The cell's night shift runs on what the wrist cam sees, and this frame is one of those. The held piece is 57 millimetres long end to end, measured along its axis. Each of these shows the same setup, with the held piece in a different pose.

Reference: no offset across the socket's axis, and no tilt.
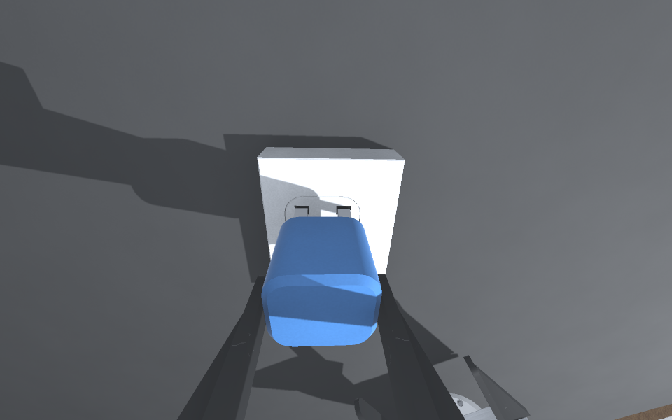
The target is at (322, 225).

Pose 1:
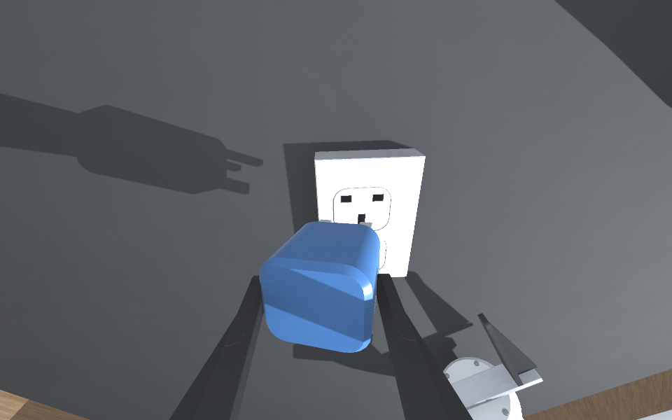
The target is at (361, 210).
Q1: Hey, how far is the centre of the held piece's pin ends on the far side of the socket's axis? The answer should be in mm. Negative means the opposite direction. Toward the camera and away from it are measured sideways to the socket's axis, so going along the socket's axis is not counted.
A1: -5.7
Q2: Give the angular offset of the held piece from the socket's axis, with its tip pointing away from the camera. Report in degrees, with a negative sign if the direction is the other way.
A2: 15
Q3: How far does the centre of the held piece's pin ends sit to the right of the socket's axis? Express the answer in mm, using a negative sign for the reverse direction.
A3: -13.5
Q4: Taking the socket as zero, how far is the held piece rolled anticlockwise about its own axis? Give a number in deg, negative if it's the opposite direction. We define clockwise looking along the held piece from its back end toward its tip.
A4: 1
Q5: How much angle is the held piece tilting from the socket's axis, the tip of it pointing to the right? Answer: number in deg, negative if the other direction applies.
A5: 13

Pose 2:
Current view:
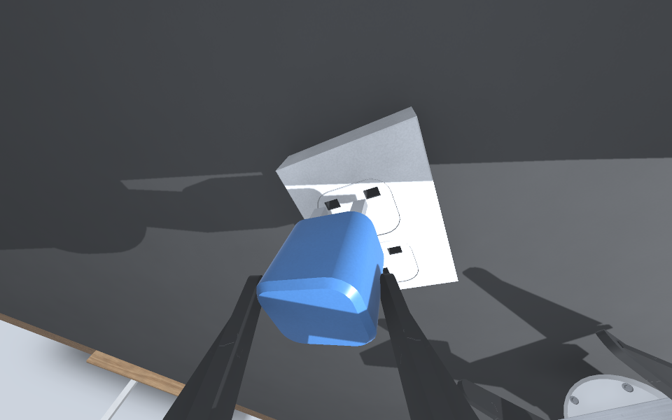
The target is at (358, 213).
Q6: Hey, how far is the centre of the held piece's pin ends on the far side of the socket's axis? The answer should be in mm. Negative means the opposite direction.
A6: 3.7
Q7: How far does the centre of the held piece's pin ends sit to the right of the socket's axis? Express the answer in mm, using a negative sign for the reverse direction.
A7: -5.5
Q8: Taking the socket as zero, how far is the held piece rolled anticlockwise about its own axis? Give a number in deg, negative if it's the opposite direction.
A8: -3
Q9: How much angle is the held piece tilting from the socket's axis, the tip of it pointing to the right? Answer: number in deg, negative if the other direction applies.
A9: 5
